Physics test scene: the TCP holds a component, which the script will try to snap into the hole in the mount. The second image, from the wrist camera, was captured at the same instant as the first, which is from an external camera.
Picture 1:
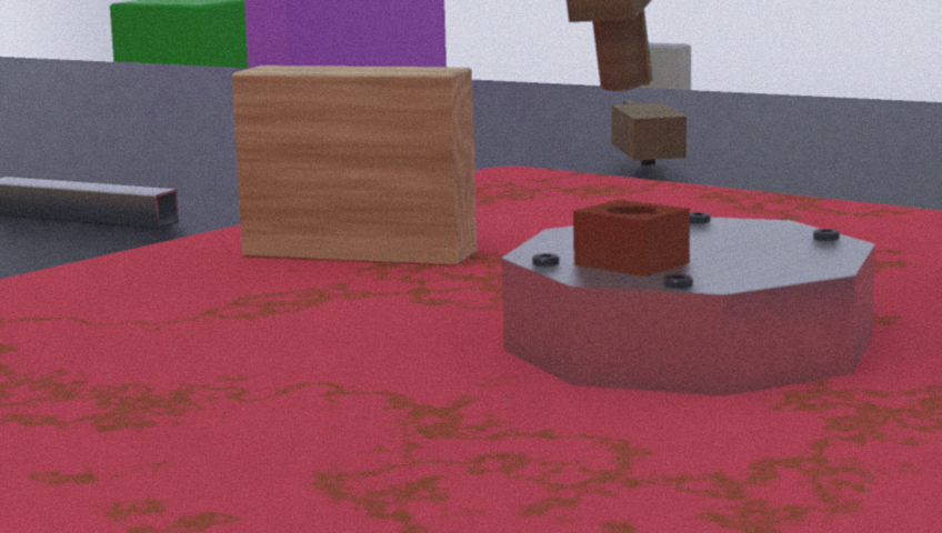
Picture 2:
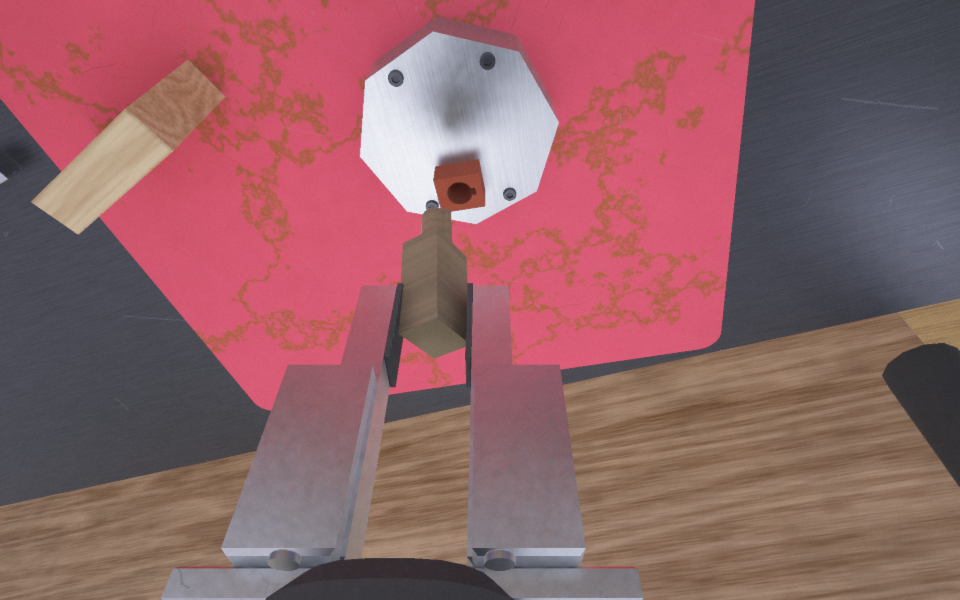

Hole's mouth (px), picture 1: (631, 209)
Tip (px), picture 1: (622, 84)
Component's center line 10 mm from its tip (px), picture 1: (616, 36)
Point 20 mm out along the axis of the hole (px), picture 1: (630, 109)
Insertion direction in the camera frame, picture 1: [0.03, 0.97, 0.22]
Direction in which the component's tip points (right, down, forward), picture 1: [0.15, 0.91, 0.38]
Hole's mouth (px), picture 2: (459, 193)
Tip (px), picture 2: (435, 216)
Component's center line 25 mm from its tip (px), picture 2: (435, 271)
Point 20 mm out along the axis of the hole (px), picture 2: (457, 222)
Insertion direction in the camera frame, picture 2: [0.00, -0.67, 0.75]
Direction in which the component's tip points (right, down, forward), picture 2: [-0.06, -0.80, 0.60]
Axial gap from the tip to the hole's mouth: 24 mm
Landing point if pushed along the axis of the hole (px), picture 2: (439, 182)
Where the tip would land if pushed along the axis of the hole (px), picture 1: (623, 201)
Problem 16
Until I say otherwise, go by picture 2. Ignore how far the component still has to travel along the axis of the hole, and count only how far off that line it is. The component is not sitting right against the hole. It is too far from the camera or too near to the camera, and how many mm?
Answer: Too near to the camera, by 4 mm.
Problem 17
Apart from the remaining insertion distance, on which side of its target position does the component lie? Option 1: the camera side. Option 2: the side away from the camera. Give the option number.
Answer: 1
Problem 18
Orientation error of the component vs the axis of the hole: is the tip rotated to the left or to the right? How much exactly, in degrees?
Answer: 5° left
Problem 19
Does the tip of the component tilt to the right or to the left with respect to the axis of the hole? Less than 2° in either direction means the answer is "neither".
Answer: Left
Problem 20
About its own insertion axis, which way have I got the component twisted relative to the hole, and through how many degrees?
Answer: Counterclockwise, through 21 degrees.
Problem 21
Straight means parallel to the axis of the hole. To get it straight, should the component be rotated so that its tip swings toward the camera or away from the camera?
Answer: Away from the camera
